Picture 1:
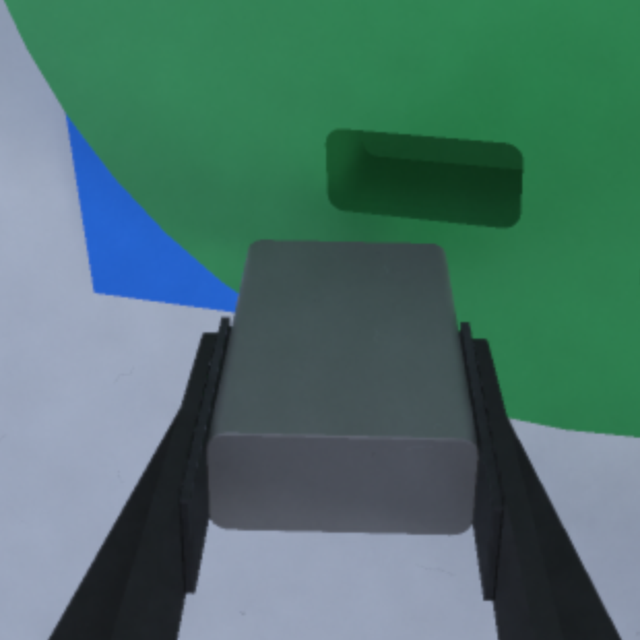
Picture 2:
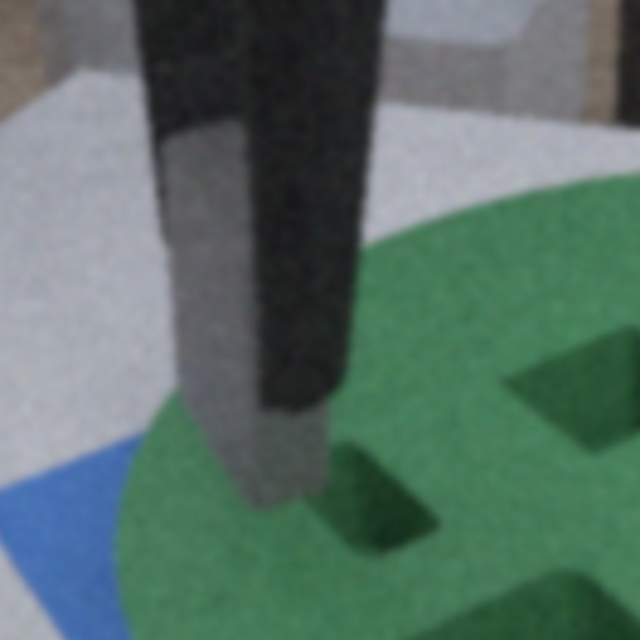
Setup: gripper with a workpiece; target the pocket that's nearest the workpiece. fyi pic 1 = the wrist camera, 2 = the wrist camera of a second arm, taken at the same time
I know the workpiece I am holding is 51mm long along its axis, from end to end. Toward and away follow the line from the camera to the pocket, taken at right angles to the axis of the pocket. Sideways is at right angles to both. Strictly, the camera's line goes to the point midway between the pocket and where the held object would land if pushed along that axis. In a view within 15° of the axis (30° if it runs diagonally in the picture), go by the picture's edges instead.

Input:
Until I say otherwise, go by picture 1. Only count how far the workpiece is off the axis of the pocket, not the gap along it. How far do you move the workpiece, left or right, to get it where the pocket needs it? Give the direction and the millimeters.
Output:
3.4 mm right
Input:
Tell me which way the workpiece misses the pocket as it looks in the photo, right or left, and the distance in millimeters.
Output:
Left, 3.4 millimeters
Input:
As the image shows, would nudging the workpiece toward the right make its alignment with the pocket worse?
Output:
No
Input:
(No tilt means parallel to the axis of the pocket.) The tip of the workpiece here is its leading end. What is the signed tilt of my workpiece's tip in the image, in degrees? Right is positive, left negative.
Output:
-13°
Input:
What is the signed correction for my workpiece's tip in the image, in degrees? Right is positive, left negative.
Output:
13°
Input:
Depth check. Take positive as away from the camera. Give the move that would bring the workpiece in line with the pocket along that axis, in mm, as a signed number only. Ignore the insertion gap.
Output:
-16.4
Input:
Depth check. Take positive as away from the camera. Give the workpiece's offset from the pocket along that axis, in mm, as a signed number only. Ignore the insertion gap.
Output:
+16.4
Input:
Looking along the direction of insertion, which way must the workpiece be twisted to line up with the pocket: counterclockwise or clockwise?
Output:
counterclockwise
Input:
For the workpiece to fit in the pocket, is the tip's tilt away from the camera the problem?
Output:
Yes
